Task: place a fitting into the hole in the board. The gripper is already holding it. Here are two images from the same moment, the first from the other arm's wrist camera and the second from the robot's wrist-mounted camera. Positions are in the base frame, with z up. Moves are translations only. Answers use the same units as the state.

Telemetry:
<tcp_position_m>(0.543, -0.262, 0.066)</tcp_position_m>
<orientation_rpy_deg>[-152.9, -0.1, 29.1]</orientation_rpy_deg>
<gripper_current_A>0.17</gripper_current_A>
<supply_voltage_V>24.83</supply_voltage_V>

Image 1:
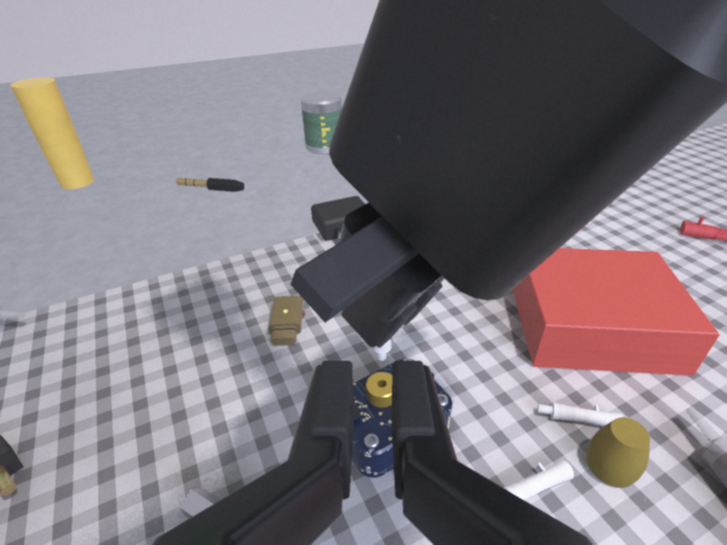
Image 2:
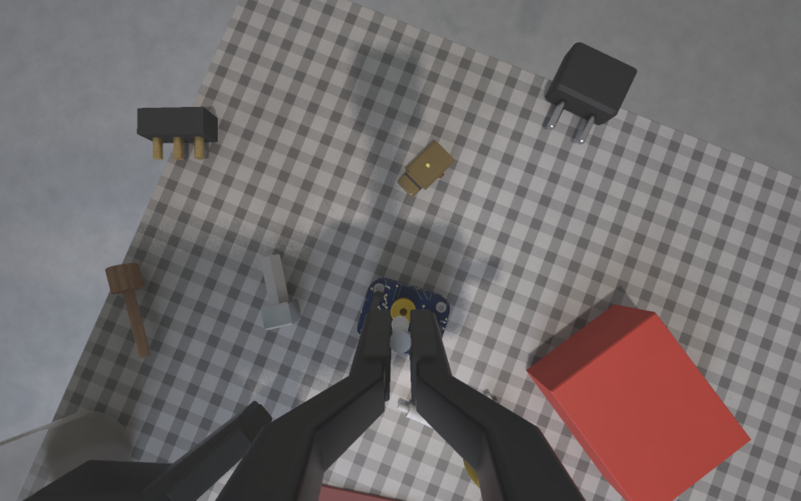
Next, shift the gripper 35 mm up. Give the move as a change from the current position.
(0.000, 0.000, 0.035)
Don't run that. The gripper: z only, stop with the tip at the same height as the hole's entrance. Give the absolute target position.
(0.543, -0.262, 0.048)
